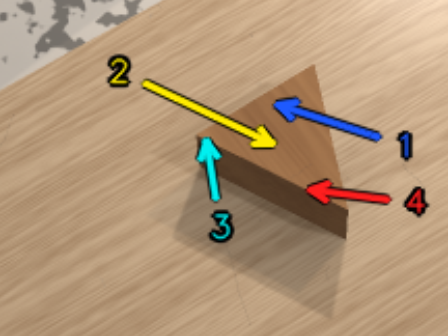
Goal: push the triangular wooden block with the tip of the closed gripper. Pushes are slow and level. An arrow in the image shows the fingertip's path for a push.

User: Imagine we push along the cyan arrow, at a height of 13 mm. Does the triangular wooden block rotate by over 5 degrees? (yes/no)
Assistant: yes

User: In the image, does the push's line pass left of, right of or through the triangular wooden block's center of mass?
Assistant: Left of it

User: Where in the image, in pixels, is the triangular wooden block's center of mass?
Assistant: (286, 151)

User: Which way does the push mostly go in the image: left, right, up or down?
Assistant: up
